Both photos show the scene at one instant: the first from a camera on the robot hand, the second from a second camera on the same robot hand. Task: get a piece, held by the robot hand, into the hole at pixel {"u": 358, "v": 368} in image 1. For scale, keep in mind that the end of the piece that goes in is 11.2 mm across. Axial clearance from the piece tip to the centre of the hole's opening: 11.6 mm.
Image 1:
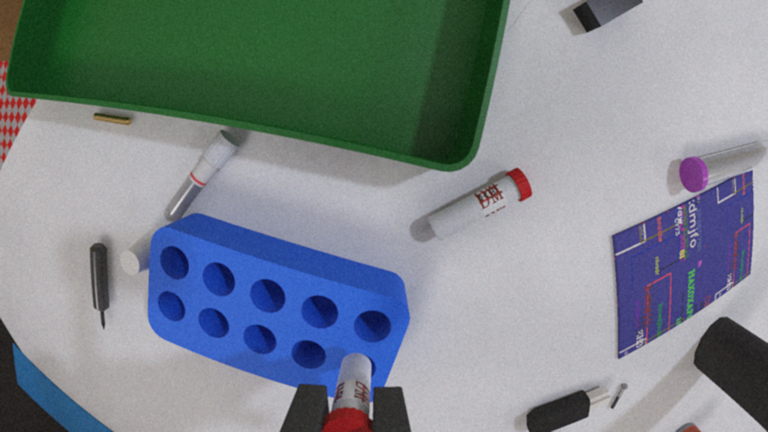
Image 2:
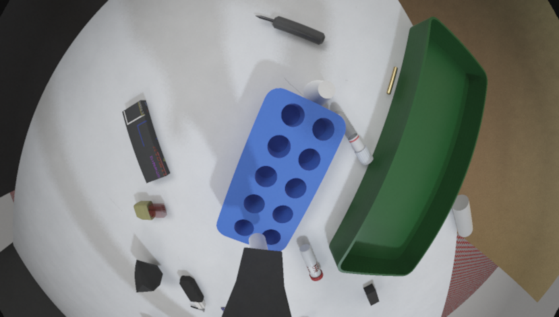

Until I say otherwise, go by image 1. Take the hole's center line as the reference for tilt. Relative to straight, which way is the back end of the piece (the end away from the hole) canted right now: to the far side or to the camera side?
Camera side

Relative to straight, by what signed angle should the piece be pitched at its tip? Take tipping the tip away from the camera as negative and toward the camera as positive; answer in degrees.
+9°

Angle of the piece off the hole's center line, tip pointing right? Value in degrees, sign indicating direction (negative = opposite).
1

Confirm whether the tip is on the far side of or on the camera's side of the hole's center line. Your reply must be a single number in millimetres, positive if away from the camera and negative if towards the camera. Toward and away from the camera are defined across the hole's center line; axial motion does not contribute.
-10.1

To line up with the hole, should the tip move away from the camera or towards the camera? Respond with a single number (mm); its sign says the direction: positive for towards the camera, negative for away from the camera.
-10.1

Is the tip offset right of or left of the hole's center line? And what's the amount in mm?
Left, 0.9 mm

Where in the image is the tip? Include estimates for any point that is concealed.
[356, 364]

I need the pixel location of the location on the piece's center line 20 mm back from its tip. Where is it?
[352, 392]

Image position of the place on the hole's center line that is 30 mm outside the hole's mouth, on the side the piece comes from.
[354, 417]

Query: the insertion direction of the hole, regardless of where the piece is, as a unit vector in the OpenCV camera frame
[-0.01, -0.21, 0.98]

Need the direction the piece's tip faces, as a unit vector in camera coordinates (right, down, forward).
[-0.01, -0.06, 1.00]

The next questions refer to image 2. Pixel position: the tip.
[257, 238]

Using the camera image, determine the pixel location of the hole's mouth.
[243, 227]

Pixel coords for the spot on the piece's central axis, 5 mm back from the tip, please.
[257, 243]

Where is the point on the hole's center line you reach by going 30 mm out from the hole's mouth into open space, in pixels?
[238, 254]

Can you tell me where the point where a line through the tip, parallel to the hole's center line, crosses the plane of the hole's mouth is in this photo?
[257, 229]

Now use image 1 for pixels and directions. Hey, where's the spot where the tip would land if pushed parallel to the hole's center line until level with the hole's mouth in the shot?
[357, 348]
